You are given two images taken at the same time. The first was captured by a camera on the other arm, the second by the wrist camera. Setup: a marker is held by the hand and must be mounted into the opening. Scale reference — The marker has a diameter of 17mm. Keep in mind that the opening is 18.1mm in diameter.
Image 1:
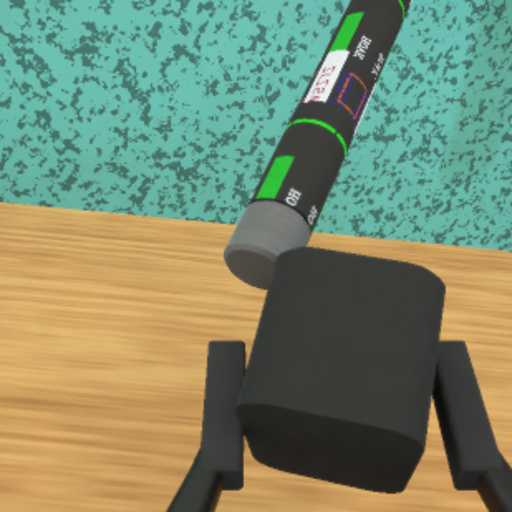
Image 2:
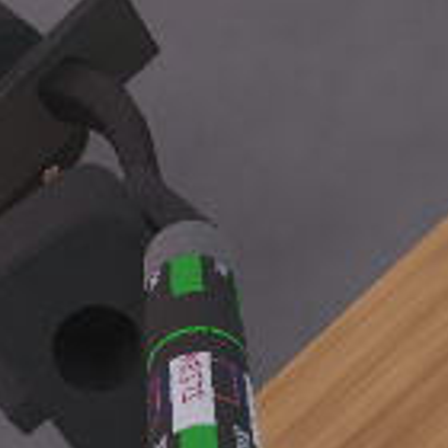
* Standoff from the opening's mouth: 2 mm
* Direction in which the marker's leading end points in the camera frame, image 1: [-0.36, 0.80, -0.47]
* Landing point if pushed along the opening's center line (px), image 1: (253, 278)
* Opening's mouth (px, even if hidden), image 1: (359, 307)
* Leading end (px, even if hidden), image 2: (189, 261)
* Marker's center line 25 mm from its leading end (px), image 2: (194, 327)
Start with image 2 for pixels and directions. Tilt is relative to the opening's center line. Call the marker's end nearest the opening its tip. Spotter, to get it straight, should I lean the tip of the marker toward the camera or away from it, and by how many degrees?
Away from the camera, 7°
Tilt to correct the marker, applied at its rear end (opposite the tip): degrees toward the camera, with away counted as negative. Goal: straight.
7°
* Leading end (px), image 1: (255, 270)
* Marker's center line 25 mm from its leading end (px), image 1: (293, 190)
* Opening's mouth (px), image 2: (97, 350)
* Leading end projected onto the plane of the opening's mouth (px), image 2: (187, 257)
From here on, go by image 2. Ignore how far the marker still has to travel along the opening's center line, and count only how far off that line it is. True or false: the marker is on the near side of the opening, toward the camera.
True
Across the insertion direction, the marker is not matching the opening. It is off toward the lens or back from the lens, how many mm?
Toward the lens, 14 mm.
